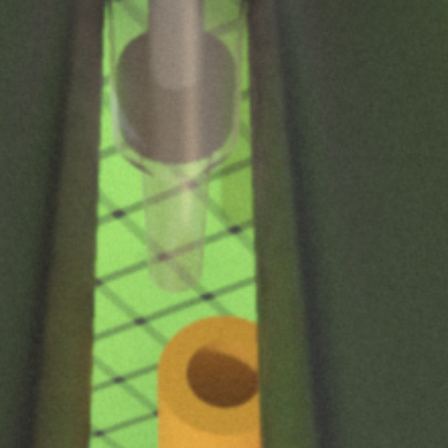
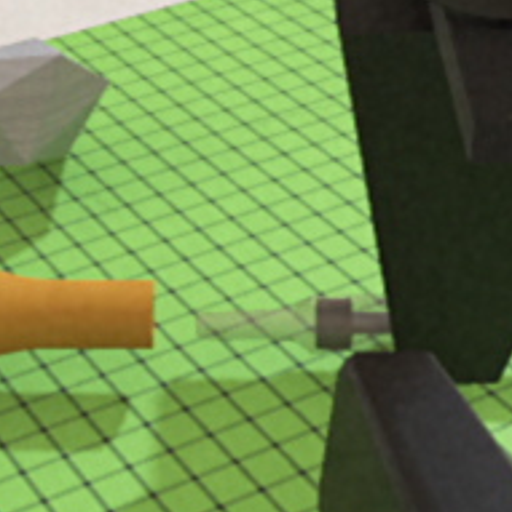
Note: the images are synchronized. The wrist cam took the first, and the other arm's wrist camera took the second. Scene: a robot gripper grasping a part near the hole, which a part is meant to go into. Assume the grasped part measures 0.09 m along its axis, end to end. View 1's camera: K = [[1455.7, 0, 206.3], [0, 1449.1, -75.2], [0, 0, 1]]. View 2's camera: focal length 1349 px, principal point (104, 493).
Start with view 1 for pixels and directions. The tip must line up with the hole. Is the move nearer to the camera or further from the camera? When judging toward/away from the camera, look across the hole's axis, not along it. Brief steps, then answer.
View 1: tip at (175, 270), hole at (224, 373)
View 2: tip at (197, 326), hole at (153, 314)
Let g be the gap along the axis, d the offset away from view 1's camera, and s the offset to the right in view 1
s ≈ -4.6 mm
In view 1 it looks 8.6 mm out along the axis: 0.52 g + 0.85 d + 0.03 s = 8.6
In view 2 it looks 8.0 mm out along the axis: 1.0 g + 0.02 d - 0.03 s = 8.0
Solving: g = 7.8 mm, d = 5.5 mm
So: nearer
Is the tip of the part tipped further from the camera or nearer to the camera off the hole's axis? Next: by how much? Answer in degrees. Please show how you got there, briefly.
If it were straight, the part would be seen about 35° from end-on
It's seen about 34° from end-on
Its rear end leans 35 - 34 = 1° nearer to the camera, so its tip points further from the camera
So: further, 1°
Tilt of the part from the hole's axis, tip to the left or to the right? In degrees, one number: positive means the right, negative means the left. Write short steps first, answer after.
Tip at (175, 270)
30 mm back along its center line: (175, 43)
If it were straight, that would be at (175, 35)
The difference has a component of 0.6 px to the right
At about 13.25 px/mm, that's 0.6 / 13.25 = 0.0 mm
Its rear end leans asin(0.0 / 30) = 0° that way
So: 0
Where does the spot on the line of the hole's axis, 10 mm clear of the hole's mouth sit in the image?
(227, 309)
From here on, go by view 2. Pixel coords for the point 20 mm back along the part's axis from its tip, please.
(309, 324)
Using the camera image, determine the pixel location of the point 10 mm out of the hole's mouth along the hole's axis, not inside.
(210, 315)
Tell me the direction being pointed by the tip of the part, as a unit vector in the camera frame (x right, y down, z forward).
[-1.00, 0.00, 0.09]
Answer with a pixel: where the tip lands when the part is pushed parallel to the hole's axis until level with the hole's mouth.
(154, 325)
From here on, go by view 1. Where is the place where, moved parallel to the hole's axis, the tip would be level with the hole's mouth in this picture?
(175, 319)
